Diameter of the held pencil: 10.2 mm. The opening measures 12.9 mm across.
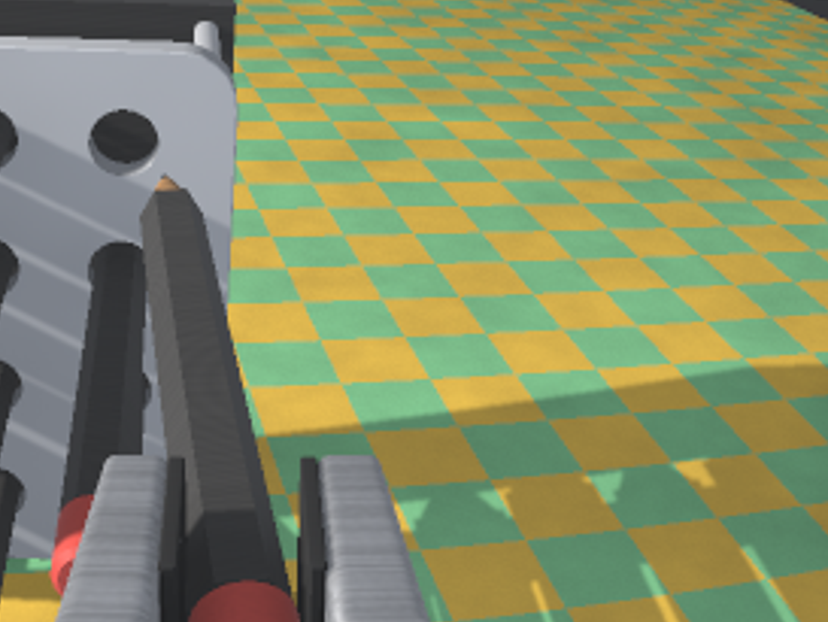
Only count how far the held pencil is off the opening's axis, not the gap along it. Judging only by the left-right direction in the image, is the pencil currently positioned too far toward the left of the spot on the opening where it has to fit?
No
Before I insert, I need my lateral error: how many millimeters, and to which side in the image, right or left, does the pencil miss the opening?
7.8 mm, right
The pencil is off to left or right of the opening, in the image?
Right
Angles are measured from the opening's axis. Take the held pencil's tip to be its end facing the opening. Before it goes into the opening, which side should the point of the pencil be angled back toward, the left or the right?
It should be angled back toward the right.
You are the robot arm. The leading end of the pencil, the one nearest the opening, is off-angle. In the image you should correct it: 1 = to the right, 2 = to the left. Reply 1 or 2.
1
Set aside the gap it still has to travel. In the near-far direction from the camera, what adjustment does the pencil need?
Move it nearer the camera.
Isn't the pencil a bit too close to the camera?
No
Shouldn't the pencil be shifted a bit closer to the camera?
Yes
